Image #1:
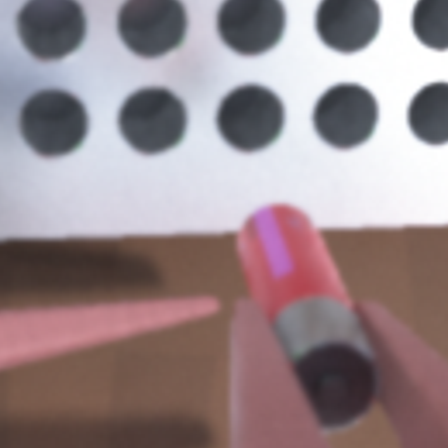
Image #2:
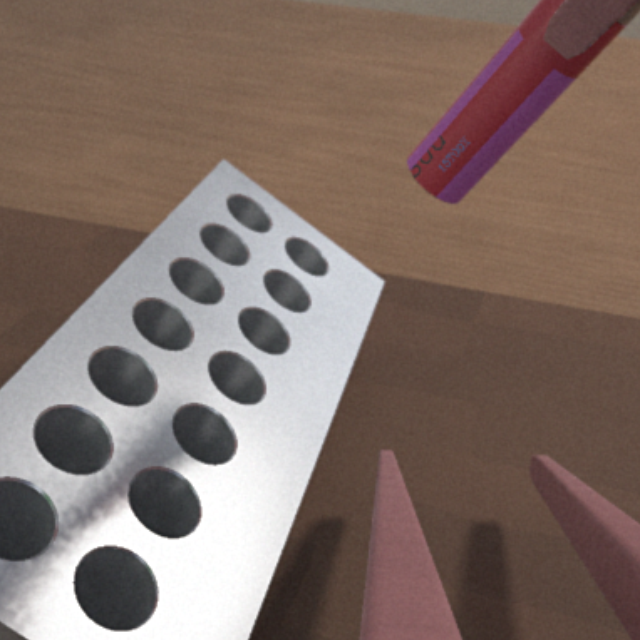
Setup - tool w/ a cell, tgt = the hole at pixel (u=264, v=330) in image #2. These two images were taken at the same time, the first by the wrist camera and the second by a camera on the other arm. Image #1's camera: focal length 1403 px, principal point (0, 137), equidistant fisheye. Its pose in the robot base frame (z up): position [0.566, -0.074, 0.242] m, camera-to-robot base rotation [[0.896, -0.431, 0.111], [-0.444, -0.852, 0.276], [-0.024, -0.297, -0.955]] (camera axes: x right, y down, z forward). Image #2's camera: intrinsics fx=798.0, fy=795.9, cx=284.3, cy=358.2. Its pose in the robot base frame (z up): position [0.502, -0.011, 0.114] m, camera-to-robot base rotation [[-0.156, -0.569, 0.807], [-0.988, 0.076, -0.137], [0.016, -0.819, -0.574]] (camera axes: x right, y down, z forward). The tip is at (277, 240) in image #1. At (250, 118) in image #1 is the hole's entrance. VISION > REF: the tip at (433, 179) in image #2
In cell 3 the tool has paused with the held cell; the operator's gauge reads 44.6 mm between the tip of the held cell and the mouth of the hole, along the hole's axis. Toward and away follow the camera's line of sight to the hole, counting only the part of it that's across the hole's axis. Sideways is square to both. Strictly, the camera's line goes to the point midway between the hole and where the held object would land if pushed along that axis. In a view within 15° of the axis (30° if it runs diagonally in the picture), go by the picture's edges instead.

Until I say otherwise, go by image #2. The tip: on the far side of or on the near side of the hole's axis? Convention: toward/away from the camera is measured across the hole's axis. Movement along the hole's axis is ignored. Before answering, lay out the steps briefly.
Image #2: tip at (433, 179), hole at (264, 330)
Image #1: tip at (277, 240), hole at (250, 118)
Let g be the gap along the axis, d the offset away from image #2's camera, and s the offset to the right in image #2
s ≈ 4.9 mm
In image #2 it looks 34.0 mm out along the axis: 0.81 g + 0.59 d - 0.01 s = 34.0
In image #1 it looks -5.6 mm across the axis (right is positive): 0.77 d - 0.64 s = -5.6
Solving: g = 44.4 mm, d = -3.2 mm
Answer: near side
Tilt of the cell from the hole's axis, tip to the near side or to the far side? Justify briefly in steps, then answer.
Tip at (433, 179)
20 mm back along its center line: (527, 75)
If it were straight, that would be at (527, 72)
The difference has a component of 1.8 px to the near side
At about 1.67 px/mm, that's 1.8 / 1.67 = 1.1 mm
Its tail end leans asin(1.1 / 20) = 3° that way, so its tip points to the far side
Answer: far side
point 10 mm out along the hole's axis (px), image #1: (261, 135)
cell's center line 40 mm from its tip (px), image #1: (325, 371)
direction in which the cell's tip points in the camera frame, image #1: [0.06, -0.27, 0.96]
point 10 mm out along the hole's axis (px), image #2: (293, 296)
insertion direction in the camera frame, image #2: [-0.53, 0.60, 0.60]
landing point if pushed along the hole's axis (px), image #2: (278, 355)
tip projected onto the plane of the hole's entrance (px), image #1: (227, 146)
